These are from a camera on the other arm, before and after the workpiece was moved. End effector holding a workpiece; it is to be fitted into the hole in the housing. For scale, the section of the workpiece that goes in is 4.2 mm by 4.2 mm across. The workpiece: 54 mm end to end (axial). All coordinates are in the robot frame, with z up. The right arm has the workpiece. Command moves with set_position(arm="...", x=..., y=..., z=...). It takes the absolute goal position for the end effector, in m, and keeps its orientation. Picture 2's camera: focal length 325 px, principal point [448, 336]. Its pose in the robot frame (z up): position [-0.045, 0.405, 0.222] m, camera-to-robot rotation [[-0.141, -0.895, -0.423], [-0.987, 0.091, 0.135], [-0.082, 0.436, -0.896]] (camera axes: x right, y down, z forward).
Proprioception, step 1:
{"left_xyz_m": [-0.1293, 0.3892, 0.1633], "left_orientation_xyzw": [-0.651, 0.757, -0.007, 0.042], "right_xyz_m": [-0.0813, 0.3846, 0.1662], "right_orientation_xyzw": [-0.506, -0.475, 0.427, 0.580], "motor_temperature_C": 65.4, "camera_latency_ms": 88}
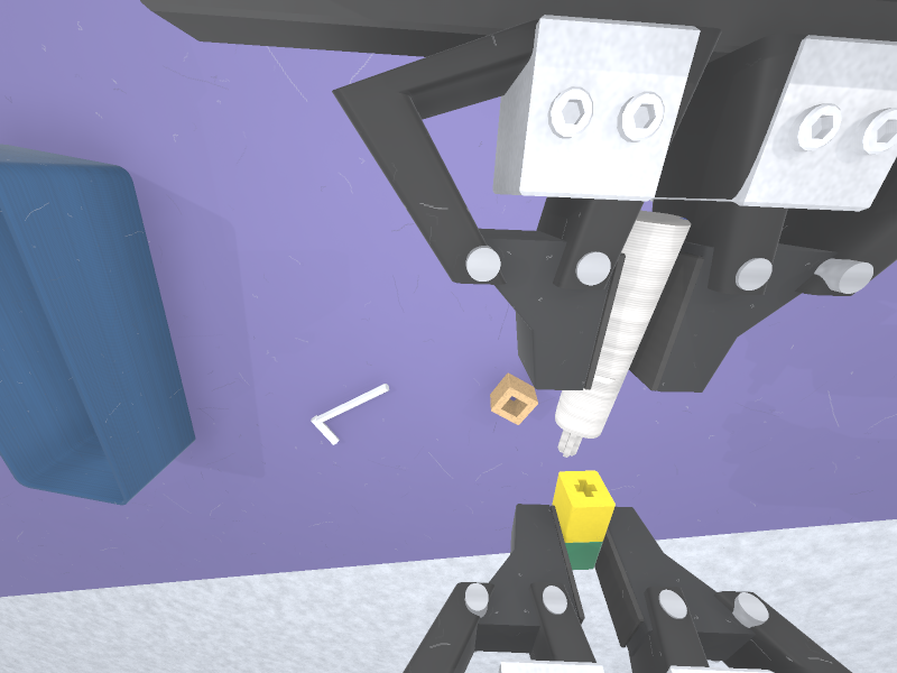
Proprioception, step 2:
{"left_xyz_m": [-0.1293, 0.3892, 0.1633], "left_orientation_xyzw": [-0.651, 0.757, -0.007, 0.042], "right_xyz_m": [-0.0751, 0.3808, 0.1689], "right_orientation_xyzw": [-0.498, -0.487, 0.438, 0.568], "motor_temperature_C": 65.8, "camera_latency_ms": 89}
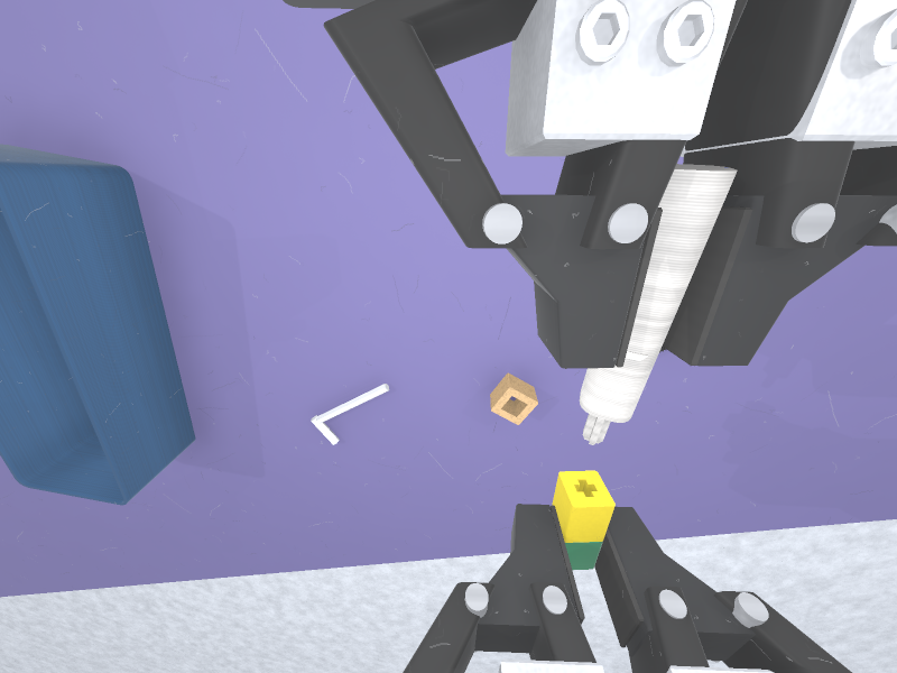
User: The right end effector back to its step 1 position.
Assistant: set_position(arm="right", x=-0.0813, y=0.3846, z=0.1662)

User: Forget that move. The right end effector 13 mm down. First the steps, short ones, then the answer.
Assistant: Now at [-0.0751, 0.3808, 0.1689]
Move by [0.0000, 0.0000, -0.0130]
x: -0.0751 + 0.0000 = -0.0751
y: 0.3808 + 0.0000 = 0.3808
z: 0.1689 - 0.0130 = 0.1559
Final answer: set_position(arm="right", x=-0.0751, y=0.3808, z=0.1559)

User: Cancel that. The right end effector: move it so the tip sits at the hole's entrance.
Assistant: set_position(arm="right", x=-0.0875, y=0.3823, z=0.1713)
